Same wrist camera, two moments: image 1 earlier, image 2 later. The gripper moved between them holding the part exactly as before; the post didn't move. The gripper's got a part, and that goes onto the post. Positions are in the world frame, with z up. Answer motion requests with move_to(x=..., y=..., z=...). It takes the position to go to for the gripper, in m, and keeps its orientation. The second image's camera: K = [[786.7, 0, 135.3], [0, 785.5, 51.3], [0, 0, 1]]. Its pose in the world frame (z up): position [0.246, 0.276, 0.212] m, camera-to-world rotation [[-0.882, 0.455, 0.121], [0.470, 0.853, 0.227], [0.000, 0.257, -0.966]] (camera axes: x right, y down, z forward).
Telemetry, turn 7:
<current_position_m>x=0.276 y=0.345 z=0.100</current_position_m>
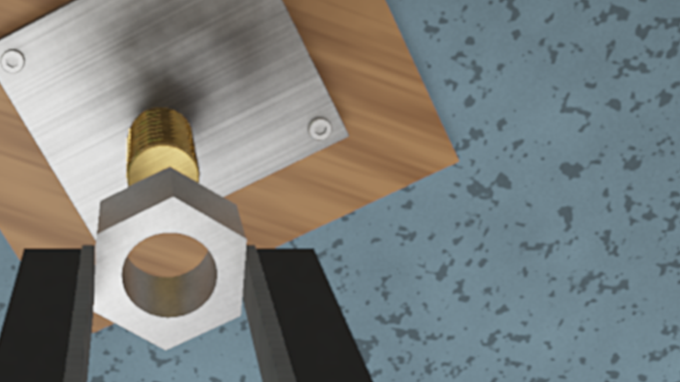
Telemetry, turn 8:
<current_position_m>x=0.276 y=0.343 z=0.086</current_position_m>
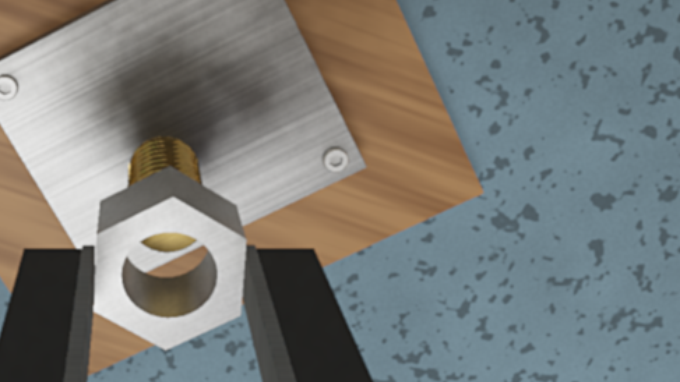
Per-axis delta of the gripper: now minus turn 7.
x=0.000 y=-0.002 z=-0.014
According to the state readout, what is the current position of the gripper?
x=0.276 y=0.343 z=0.086
